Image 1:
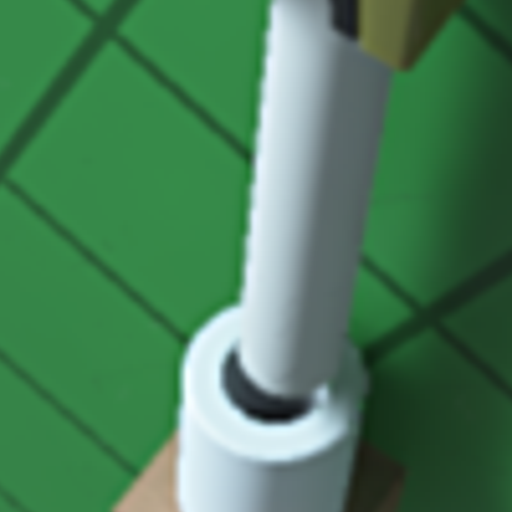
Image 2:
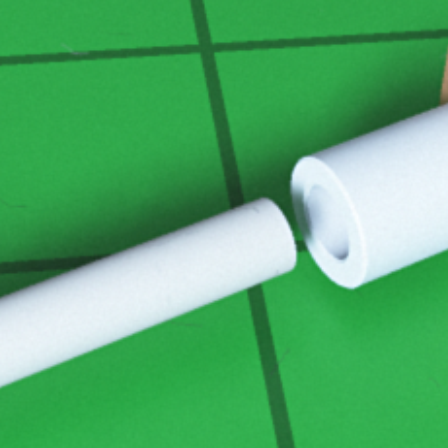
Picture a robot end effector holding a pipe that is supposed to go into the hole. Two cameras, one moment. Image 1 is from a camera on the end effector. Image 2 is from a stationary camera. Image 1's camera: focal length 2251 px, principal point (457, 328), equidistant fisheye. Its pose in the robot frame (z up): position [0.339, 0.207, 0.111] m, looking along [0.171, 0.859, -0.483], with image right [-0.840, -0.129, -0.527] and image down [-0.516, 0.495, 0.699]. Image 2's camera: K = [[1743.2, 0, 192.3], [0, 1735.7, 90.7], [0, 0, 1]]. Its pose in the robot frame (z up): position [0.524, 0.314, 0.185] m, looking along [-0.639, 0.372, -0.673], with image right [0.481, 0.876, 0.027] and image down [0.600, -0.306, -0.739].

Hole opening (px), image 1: (275, 377)
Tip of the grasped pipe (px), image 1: (291, 350)
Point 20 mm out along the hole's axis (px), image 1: (288, 278)
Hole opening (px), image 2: (326, 223)
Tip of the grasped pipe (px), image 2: (275, 234)
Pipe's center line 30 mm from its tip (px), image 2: (75, 312)
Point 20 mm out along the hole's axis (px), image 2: (197, 274)
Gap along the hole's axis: 7.2 mm
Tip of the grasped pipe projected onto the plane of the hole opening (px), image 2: (320, 216)
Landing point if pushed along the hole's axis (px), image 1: (286, 384)
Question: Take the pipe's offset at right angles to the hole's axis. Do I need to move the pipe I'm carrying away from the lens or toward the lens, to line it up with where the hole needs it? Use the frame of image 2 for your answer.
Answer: I need to move it toward the lens.
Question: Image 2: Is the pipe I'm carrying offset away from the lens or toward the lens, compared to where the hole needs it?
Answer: It's offset away from the lens.
